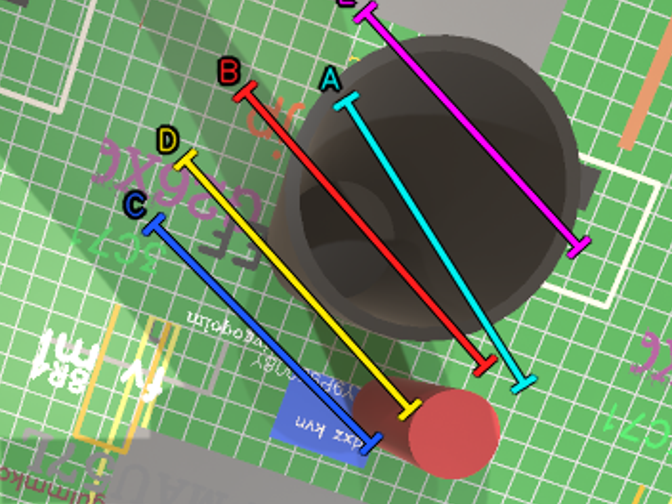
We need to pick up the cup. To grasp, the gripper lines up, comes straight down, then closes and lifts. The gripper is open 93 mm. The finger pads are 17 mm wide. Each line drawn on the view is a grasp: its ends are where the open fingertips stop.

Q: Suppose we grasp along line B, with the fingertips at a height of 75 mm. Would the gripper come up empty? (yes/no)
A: no
